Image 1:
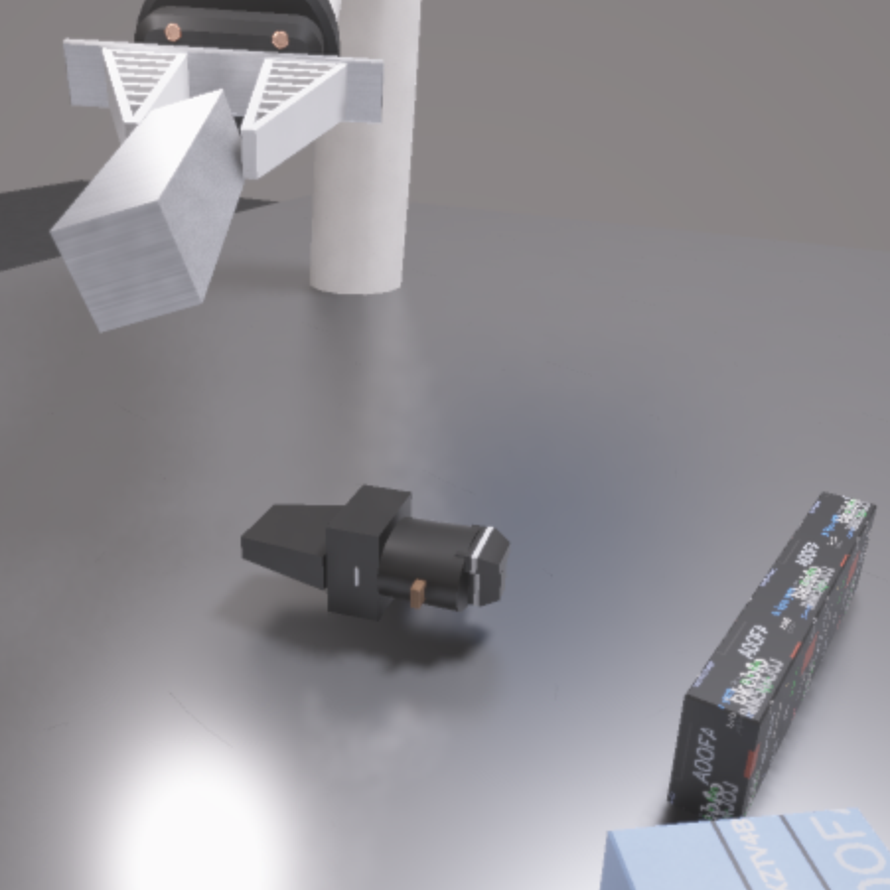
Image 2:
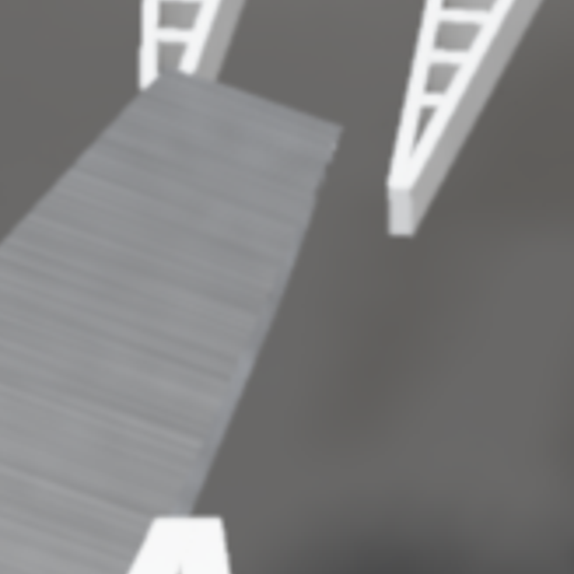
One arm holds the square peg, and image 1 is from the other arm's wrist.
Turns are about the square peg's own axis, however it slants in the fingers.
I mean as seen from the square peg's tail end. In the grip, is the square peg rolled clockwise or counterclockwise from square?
Clockwise
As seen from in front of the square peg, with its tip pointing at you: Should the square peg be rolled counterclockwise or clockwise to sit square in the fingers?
Clockwise
